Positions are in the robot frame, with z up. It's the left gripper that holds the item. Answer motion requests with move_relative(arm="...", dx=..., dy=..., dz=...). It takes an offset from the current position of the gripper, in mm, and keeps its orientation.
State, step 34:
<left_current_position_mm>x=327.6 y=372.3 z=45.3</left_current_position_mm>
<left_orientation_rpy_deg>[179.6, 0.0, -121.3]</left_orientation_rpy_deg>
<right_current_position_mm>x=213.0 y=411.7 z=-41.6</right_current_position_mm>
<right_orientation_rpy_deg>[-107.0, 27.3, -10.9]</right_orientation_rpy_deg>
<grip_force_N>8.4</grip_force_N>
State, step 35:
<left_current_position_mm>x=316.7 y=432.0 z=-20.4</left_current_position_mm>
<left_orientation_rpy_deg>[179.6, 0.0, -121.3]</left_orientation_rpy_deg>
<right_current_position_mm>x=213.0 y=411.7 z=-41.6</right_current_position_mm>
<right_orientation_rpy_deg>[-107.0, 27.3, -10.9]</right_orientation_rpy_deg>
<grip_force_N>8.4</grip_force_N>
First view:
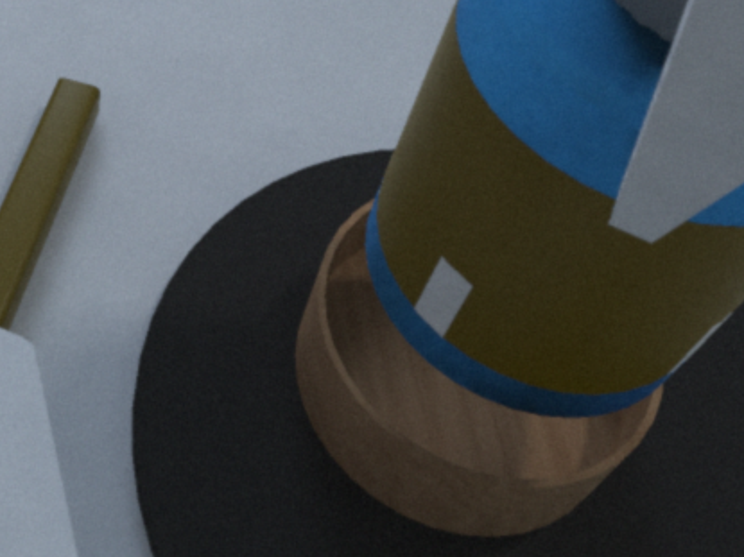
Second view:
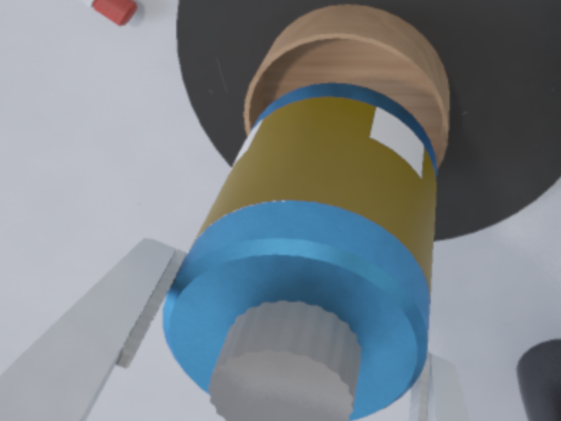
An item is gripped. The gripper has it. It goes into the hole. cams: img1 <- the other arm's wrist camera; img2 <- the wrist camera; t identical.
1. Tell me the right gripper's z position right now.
-41.6 mm

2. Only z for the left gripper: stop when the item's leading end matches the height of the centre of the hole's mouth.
move_relative(arm="left", dx=0.0, dy=0.0, dz=-18.3)
